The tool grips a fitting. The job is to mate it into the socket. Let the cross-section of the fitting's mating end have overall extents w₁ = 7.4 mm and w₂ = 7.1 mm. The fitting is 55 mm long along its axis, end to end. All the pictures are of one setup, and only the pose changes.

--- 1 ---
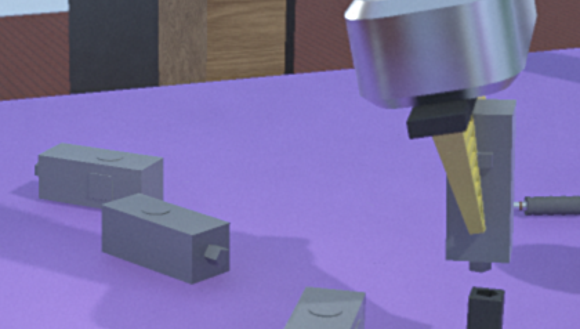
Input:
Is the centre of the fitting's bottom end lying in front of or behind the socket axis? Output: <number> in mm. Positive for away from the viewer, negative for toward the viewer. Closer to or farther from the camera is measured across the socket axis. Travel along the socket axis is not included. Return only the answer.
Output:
2

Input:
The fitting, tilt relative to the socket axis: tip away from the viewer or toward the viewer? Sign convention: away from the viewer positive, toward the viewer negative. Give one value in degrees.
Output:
0

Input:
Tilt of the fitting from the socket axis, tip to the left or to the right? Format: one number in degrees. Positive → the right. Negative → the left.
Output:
2

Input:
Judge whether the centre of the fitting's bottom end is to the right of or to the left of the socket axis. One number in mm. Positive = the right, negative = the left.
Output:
-3
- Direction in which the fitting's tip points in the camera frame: [0.05, 0.95, 0.31]

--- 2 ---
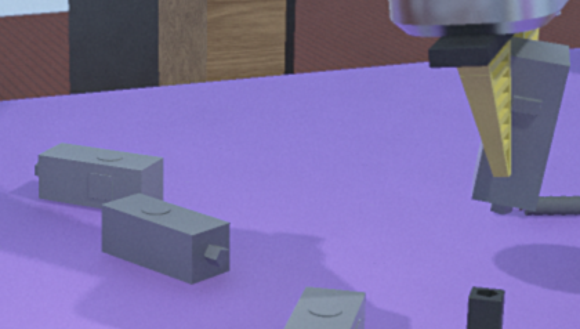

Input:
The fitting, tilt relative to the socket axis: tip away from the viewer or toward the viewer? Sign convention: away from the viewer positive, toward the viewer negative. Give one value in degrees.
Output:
5

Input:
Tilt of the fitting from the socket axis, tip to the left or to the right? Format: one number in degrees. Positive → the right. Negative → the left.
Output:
-8

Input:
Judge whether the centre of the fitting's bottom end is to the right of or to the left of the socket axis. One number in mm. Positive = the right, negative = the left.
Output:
2
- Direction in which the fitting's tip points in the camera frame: [-0.11, 0.90, 0.43]

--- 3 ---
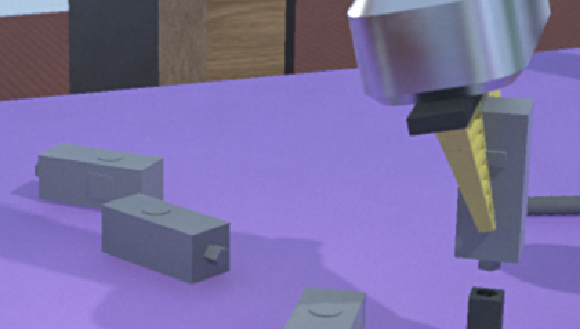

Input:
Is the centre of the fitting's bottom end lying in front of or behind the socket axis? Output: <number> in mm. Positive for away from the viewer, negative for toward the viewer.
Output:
0

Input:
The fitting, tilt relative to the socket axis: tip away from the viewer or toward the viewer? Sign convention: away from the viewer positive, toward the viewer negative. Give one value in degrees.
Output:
0

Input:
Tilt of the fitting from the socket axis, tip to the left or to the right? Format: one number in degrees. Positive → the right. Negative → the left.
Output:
0

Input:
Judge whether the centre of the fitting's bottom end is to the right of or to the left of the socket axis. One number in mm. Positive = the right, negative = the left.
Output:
0
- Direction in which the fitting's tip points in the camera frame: [0.01, 0.95, 0.32]

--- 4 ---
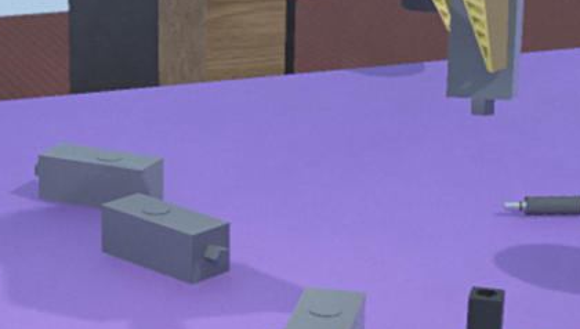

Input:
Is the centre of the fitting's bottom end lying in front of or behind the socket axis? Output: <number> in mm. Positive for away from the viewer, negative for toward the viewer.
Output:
0

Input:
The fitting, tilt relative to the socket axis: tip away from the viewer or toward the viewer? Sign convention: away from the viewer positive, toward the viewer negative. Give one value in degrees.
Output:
-9

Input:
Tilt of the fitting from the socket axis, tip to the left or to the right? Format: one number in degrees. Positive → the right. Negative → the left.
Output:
0

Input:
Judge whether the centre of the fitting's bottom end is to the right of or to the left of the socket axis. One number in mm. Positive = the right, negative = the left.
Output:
-5

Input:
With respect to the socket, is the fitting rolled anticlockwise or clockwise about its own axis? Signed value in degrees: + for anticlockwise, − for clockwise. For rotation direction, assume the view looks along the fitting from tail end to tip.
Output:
0
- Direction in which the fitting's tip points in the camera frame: [-0.02, 0.98, 0.17]

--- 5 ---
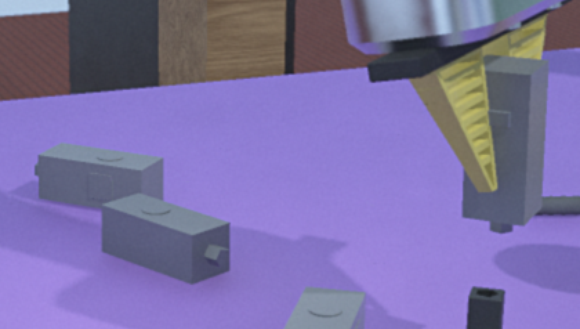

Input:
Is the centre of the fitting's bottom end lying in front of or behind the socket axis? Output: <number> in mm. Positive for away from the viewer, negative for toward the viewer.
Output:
-1

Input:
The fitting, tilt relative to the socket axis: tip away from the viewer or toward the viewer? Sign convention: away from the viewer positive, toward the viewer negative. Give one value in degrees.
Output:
1

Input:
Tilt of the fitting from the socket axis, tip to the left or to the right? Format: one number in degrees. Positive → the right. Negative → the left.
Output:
1

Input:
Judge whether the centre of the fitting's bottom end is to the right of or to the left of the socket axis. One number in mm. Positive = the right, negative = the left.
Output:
3
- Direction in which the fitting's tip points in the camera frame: [0.04, 0.94, 0.33]

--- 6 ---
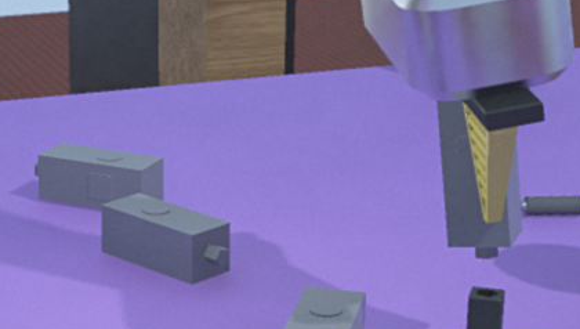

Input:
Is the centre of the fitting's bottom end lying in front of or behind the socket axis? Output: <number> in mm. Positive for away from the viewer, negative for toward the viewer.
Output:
2

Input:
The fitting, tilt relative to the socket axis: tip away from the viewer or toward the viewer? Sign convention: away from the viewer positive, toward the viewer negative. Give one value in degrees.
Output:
-3

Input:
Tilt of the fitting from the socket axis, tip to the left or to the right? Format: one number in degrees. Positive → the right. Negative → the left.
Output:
7

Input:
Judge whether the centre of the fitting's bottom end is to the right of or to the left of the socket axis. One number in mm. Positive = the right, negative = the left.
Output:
-1
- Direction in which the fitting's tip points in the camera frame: [0.12, 0.96, 0.24]

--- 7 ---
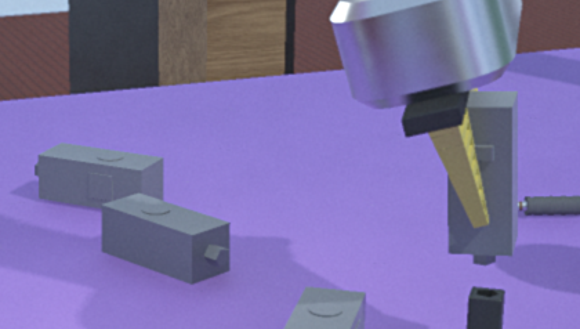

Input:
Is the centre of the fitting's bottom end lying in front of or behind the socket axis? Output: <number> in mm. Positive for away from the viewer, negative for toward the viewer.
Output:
0

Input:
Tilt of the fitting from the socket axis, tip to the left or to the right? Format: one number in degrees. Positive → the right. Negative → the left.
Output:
4

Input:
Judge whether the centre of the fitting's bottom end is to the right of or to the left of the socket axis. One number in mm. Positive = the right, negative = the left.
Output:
-2
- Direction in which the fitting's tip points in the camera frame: [0.07, 0.95, 0.31]

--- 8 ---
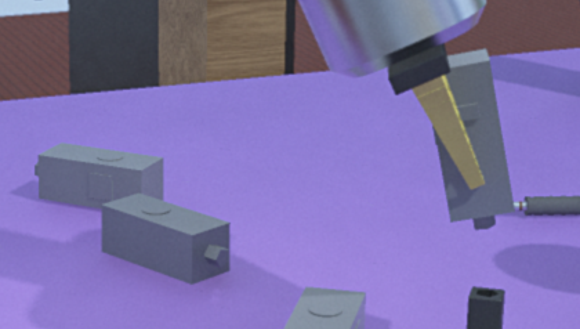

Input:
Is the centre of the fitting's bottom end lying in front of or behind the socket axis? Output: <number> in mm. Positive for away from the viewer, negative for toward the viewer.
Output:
-5

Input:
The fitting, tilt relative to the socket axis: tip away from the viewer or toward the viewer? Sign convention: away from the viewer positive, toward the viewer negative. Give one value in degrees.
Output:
-2

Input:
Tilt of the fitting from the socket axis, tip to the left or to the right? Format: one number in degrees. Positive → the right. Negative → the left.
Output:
13

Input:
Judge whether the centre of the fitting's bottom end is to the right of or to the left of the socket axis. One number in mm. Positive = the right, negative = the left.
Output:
-2
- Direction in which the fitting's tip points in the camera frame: [0.22, 0.95, 0.23]
